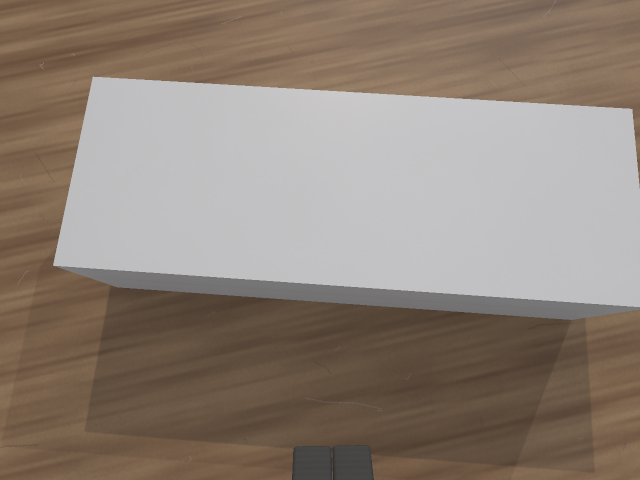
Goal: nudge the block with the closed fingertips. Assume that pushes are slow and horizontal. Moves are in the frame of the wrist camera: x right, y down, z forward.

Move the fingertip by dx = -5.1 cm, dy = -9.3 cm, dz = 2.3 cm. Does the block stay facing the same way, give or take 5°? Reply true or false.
false
